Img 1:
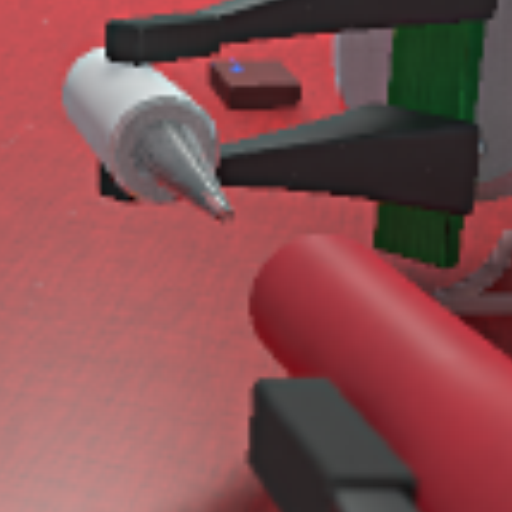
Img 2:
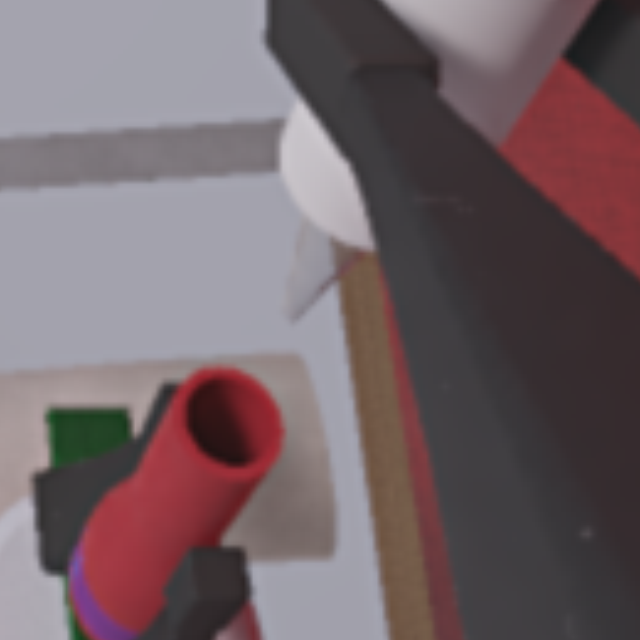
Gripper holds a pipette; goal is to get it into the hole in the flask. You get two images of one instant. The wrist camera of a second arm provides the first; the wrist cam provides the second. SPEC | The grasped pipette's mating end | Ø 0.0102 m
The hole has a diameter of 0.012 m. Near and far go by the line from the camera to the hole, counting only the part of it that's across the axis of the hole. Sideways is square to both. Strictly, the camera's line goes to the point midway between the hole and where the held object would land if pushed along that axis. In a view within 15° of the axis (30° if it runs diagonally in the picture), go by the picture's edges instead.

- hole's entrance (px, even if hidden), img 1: (319, 301)
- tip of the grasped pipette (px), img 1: (226, 216)
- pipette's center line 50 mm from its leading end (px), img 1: (144, 130)
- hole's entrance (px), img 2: (228, 421)
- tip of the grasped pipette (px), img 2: (290, 313)
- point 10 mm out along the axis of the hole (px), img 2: (243, 394)
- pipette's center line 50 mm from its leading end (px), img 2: (406, 98)
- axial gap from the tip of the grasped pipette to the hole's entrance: 35.6 mm
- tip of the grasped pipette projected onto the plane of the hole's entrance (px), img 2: (229, 419)
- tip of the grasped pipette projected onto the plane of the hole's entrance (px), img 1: (316, 303)
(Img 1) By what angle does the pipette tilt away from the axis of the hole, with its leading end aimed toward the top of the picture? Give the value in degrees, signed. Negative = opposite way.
-1.0
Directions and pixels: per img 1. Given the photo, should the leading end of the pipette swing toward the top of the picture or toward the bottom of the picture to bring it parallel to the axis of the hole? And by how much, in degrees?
up, 1.0°
